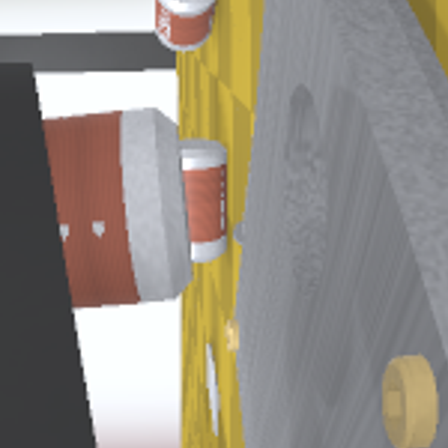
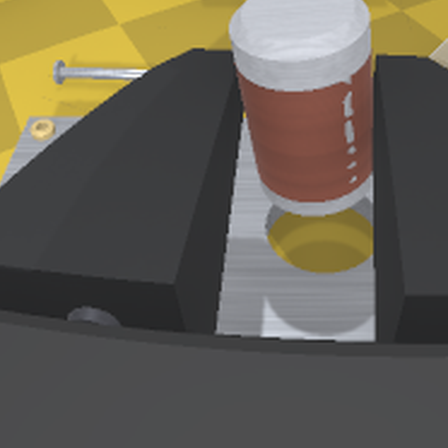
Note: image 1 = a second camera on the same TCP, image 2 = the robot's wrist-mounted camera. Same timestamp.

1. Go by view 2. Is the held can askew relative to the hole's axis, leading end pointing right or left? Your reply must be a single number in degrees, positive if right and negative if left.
+6.2
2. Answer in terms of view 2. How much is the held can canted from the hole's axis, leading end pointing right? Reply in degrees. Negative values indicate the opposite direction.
+6.2
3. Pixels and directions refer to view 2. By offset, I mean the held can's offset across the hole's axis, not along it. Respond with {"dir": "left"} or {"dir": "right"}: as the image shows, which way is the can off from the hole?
{"dir": "left"}
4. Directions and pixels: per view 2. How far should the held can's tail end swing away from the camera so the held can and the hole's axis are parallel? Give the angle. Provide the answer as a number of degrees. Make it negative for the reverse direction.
+0.8
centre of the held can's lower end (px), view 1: (184, 201)
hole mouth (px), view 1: (302, 191)
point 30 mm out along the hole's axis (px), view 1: (15, 198)
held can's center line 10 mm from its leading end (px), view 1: (91, 210)
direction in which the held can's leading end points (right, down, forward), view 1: [0.99, -0.12, -0.08]
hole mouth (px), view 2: (324, 225)
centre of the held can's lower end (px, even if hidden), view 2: (318, 178)
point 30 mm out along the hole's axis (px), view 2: (330, 104)
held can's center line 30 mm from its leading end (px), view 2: (301, 39)
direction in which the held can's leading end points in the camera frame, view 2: [0.11, 0.76, 0.64]
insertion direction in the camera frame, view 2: [0.00, 0.77, 0.64]
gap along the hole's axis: 12 mm
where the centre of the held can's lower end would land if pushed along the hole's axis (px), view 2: (316, 223)
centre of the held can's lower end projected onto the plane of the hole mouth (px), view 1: (299, 196)
